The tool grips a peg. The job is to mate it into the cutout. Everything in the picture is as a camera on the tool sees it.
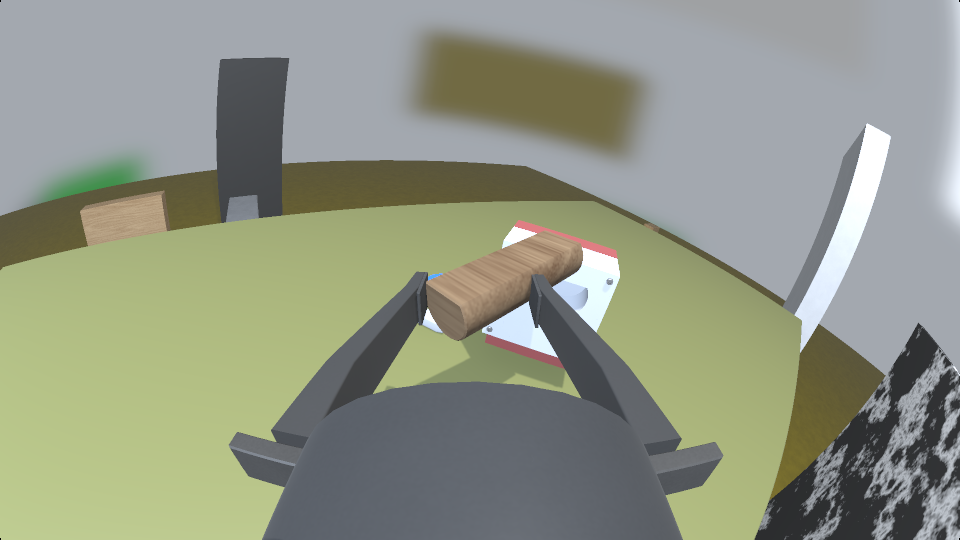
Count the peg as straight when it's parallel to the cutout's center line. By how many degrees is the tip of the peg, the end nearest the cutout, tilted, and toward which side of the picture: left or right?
31° to the right
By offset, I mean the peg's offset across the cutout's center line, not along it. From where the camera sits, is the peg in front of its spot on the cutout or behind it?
in front
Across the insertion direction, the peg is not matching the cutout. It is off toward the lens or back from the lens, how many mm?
Toward the lens, 35.3 mm.
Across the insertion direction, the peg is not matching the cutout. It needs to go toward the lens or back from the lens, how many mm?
Back from the lens, 35.3 mm.
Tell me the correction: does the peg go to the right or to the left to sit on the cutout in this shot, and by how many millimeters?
To the right, 7.2 millimeters
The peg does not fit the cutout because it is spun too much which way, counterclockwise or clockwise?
counterclockwise
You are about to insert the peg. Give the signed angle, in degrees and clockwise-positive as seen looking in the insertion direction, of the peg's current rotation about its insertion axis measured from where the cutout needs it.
-11°
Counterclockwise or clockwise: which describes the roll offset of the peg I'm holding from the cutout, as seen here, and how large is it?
Counterclockwise, 11°.
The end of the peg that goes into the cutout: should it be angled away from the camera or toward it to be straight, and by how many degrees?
Away from the camera, 8°
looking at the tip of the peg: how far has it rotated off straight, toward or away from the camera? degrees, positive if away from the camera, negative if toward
-8°
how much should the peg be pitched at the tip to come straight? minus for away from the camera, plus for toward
-8°
